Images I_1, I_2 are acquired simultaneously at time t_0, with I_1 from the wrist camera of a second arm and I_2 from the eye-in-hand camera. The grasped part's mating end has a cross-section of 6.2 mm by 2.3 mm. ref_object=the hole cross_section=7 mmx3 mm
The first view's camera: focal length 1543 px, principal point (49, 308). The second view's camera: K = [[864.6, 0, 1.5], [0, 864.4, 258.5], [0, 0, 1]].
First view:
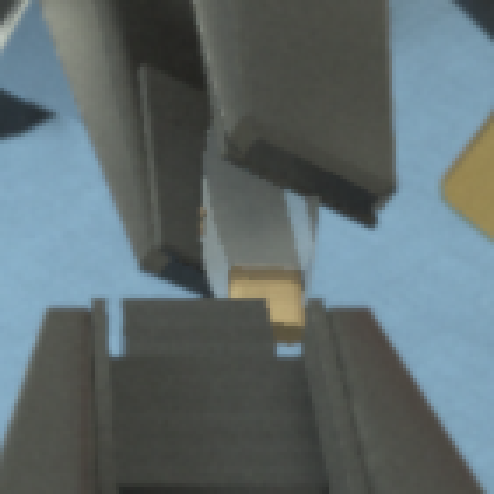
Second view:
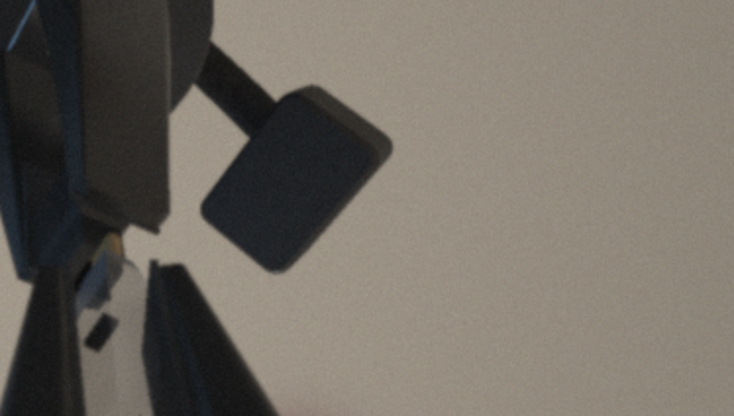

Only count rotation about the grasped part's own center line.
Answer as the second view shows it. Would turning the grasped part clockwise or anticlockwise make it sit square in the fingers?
Anticlockwise
